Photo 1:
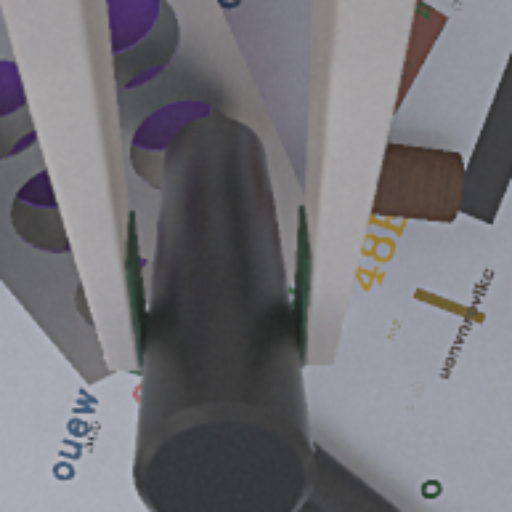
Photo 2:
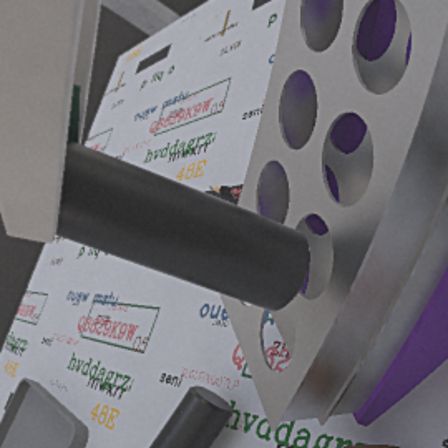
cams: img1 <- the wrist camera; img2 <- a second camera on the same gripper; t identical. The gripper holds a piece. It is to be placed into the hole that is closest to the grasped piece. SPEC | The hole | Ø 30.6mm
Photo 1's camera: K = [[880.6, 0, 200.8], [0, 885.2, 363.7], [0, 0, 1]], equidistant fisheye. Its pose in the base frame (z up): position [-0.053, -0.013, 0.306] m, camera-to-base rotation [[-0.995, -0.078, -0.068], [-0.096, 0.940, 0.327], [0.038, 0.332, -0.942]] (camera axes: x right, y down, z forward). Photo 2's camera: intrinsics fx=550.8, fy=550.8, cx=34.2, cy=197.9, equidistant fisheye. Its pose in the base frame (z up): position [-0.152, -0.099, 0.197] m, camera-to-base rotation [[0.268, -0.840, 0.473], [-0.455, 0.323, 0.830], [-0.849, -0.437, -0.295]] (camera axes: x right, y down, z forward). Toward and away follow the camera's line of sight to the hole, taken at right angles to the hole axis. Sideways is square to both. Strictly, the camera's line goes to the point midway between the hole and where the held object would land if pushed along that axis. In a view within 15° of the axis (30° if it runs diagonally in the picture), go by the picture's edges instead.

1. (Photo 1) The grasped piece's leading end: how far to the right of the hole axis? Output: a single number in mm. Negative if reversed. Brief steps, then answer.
Leading end at (215,162), hole at (182,147)
Gap along the axis ≈ 11.3 mm
Pushed straight in, it lands at (204,142)
Its miss has a component of 22.7 px right
Scale that way ≈ 3.49 px/mm
Offset = 22.7 / 3.49 = 6.5 mm
Answer: 6.5

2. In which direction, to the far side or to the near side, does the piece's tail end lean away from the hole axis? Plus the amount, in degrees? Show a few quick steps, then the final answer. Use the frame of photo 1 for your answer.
Leading end at (215,162)
50 mm back along its center line: (217,245)
If it were straight, that would be at (271,274)
The difference has a component of 42.0 px to the near side
At about 3.21 px/mm, that's 42.0 / 3.21 = 13.1 mm
Its tail end leans asin(13.1 / 50) = 15° that way, so its leading end points to the far side
Answer: 15 degrees to the near side

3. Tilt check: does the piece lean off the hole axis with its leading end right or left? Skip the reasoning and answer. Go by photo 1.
right
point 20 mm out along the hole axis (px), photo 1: (199,185)
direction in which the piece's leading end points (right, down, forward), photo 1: [0.00, -0.58, 0.82]
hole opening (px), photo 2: (310,256)
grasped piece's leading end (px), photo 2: (288,272)
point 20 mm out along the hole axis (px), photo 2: (261,256)
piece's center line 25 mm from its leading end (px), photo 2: (227,249)
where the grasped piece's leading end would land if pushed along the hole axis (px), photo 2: (315,271)
